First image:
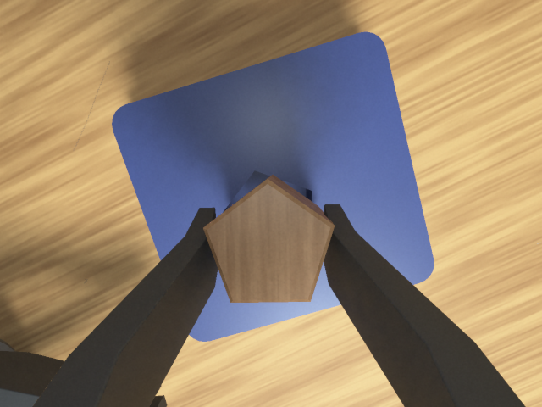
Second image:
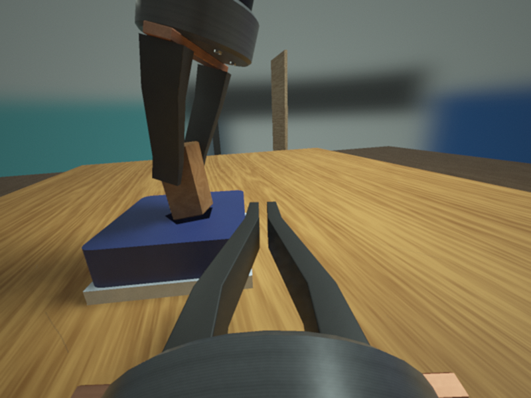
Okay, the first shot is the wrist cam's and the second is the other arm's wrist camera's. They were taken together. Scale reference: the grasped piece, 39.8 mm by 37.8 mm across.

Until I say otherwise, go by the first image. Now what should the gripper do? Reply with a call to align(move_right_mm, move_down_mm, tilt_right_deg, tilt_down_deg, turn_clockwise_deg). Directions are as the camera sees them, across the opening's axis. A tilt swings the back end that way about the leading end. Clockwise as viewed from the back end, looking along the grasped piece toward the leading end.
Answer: align(-1.9, -0.2, 2, 6, -15)
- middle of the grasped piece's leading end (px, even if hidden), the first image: (273, 220)
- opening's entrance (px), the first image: (269, 219)
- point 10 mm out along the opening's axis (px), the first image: (269, 224)
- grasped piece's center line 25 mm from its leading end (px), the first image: (272, 229)
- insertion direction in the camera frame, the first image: [-0.01, -0.19, 0.98]
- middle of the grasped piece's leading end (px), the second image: (191, 210)
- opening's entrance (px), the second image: (190, 213)
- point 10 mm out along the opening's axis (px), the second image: (189, 203)
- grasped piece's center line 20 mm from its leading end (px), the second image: (185, 190)
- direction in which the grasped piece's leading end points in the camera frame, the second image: [0.14, 0.93, 0.34]
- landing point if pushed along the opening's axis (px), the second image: (191, 213)
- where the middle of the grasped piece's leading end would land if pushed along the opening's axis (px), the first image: (273, 219)
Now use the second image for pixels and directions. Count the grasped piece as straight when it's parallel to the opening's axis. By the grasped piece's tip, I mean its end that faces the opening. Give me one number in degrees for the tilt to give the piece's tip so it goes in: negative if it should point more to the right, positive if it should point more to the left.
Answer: +6.2°
